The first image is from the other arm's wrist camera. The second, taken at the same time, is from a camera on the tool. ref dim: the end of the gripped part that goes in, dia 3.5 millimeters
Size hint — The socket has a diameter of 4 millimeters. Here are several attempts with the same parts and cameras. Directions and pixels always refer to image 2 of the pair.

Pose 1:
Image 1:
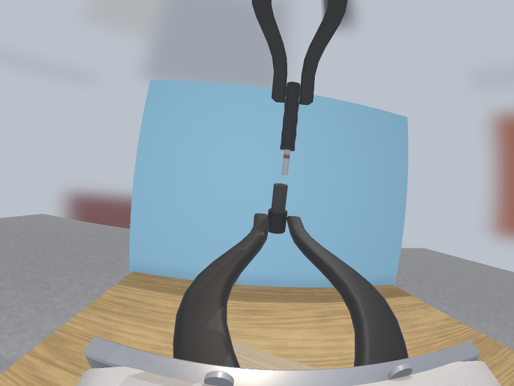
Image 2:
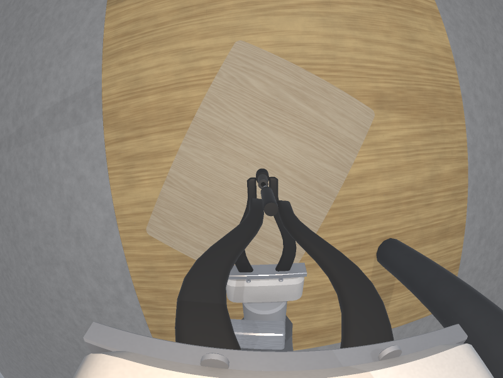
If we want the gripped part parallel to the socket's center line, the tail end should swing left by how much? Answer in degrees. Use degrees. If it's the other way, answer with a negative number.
+2
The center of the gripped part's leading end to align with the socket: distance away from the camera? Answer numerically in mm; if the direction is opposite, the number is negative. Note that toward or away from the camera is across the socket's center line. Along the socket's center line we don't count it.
-1
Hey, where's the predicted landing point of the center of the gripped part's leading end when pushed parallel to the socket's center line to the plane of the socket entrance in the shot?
[265, 185]
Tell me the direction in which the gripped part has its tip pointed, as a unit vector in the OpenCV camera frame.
[0.00, -0.23, 0.97]
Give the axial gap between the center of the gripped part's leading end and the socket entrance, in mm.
6 mm

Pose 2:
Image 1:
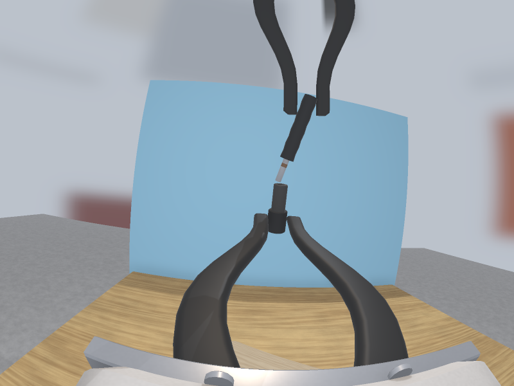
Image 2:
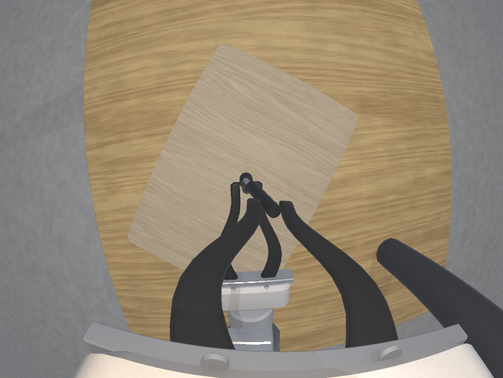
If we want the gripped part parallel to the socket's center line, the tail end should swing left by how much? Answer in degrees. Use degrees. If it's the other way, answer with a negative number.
+15
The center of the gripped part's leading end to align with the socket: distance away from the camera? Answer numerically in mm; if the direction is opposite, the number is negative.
+7
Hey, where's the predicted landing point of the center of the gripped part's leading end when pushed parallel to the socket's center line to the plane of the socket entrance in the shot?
[245, 179]
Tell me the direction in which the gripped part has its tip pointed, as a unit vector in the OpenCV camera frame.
[-0.33, -0.36, 0.87]
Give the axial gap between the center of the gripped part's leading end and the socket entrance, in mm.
1 mm

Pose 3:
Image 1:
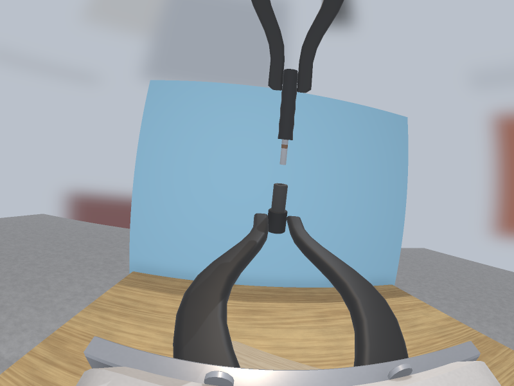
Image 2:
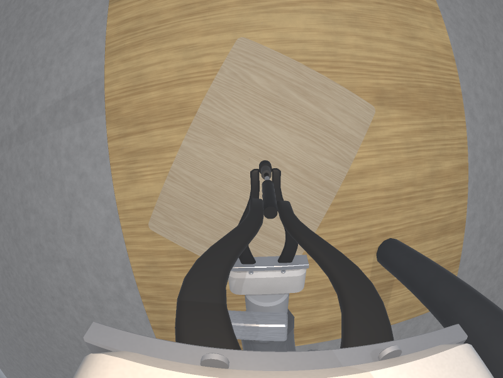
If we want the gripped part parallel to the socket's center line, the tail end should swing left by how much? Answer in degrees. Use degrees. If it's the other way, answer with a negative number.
-1
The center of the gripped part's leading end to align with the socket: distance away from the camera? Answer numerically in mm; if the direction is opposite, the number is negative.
+1
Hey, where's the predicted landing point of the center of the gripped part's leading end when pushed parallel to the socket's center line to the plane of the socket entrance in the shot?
[266, 173]
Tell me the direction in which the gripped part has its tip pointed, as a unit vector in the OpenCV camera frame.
[0.02, -0.40, 0.92]
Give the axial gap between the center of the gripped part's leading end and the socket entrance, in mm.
11 mm
